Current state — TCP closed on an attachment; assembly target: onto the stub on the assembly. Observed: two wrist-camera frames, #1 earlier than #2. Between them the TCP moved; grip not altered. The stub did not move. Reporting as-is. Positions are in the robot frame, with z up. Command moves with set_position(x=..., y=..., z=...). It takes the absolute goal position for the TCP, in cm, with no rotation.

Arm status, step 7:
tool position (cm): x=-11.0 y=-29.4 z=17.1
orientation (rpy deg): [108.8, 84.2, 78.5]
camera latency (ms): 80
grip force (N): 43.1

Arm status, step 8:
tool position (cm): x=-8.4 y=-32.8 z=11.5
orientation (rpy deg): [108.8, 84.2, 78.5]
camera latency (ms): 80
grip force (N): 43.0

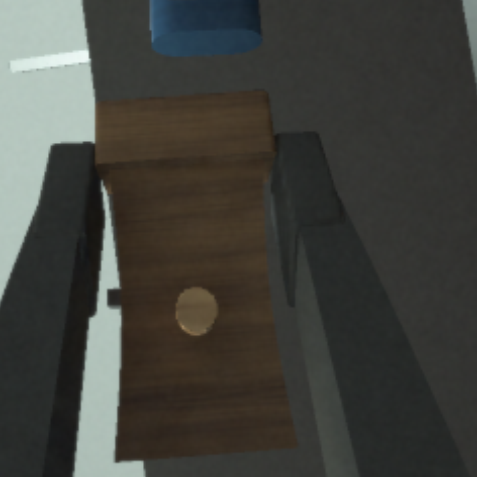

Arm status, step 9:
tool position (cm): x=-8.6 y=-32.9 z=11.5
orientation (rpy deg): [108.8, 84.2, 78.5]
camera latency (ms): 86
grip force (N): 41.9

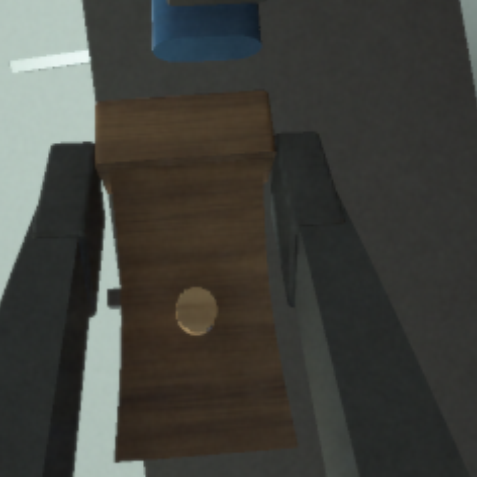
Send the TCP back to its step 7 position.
set_position(x=-11.0, y=-29.4, z=17.1)
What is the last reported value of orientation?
[108.8, 84.2, 78.5]
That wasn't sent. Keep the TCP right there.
set_position(x=-8.6, y=-32.9, z=11.5)
